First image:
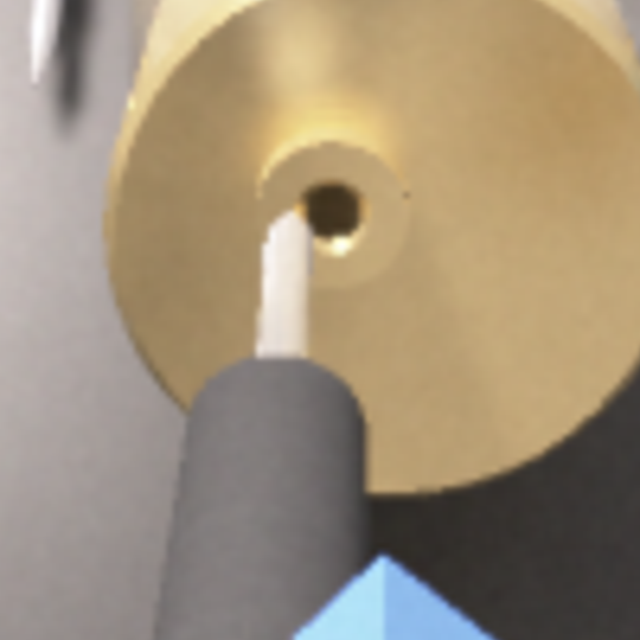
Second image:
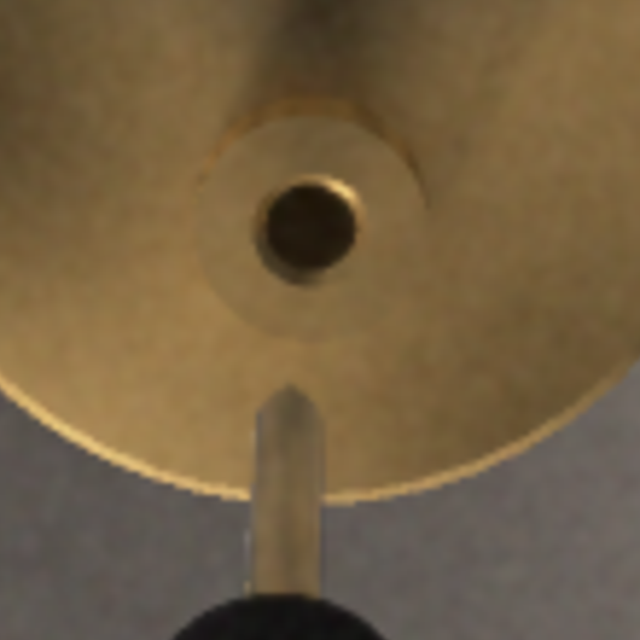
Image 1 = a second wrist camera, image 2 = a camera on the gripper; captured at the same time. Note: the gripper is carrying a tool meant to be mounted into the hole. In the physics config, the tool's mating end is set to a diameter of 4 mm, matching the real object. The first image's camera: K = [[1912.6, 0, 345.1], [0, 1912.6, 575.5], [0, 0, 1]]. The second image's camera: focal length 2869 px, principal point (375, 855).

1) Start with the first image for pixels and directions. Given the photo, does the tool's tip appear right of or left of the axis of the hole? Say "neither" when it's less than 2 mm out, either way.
Left
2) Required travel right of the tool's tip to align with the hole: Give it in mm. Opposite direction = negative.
3.7
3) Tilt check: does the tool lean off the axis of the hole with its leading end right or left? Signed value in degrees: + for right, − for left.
0.1
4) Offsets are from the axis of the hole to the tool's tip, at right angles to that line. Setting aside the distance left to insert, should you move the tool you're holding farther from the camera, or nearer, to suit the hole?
Farther
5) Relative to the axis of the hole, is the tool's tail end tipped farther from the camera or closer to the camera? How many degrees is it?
Farther, 0.9 deg
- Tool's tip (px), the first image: (292, 213)
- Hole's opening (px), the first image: (332, 216)
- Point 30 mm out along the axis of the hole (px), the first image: (329, 348)
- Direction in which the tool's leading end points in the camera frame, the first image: [0.00, -0.53, 0.85]
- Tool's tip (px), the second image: (290, 386)
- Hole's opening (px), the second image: (310, 231)
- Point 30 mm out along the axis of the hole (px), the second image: (300, 419)
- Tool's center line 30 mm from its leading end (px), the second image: (283, 605)
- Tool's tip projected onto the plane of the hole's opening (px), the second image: (294, 317)
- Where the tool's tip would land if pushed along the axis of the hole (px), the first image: (295, 169)
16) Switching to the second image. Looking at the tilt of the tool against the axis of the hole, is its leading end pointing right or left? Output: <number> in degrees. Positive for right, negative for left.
-0.8
